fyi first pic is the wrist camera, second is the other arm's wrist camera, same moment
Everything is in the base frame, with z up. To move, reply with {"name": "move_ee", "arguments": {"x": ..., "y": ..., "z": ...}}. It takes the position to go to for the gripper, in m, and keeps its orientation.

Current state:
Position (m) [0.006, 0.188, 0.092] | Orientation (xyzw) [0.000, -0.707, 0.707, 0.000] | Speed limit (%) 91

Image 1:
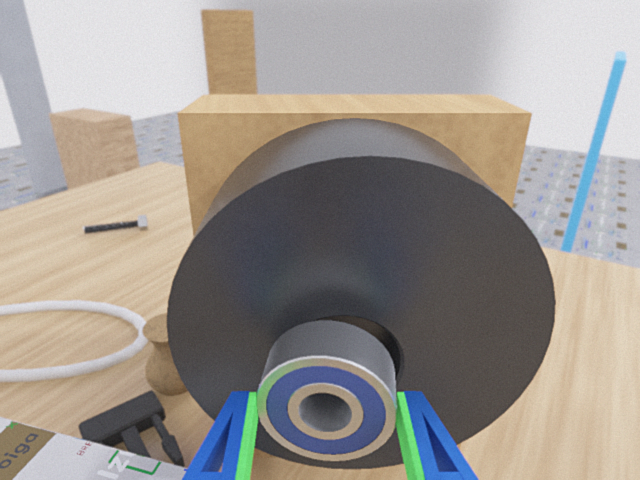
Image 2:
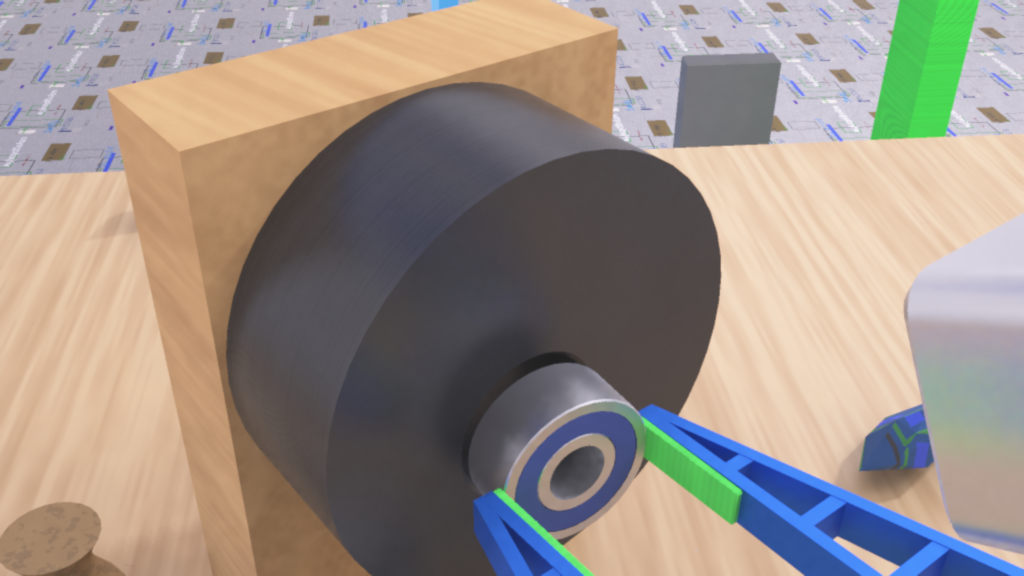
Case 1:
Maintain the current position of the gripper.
{"name": "move_ee", "arguments": {"x": 0.006, "y": 0.188, "z": 0.092}}
